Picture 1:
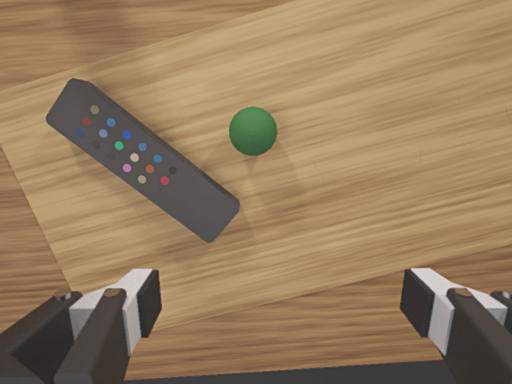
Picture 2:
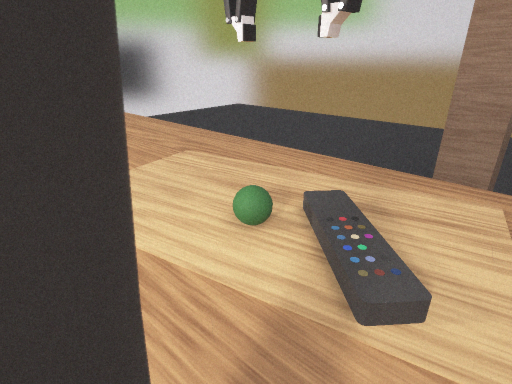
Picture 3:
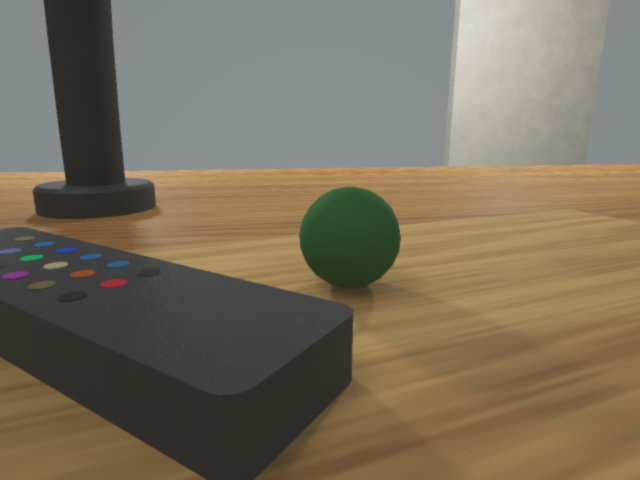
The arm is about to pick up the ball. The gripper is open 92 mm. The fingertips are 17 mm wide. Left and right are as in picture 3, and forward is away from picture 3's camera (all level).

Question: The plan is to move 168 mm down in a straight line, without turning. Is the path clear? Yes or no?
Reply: No
